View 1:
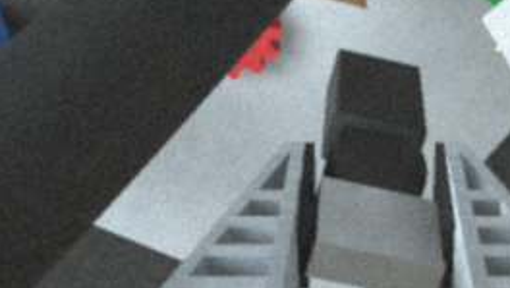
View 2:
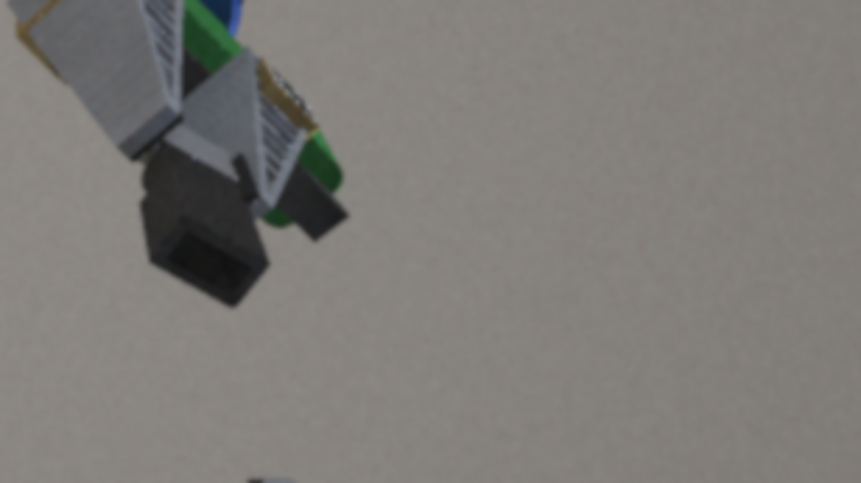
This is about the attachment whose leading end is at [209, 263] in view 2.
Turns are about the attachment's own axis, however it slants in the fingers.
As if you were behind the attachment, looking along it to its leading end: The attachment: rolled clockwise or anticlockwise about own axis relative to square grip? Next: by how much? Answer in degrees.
Clockwise, 14.9°
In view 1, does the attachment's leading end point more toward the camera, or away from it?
Away
